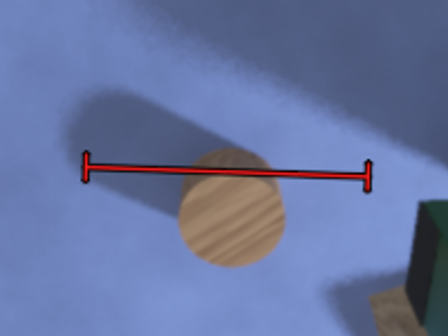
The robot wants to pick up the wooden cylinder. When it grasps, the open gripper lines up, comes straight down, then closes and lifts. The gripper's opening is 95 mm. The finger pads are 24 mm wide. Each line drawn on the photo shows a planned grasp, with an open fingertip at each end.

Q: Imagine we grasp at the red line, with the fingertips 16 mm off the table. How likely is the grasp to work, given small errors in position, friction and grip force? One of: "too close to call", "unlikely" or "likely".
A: likely
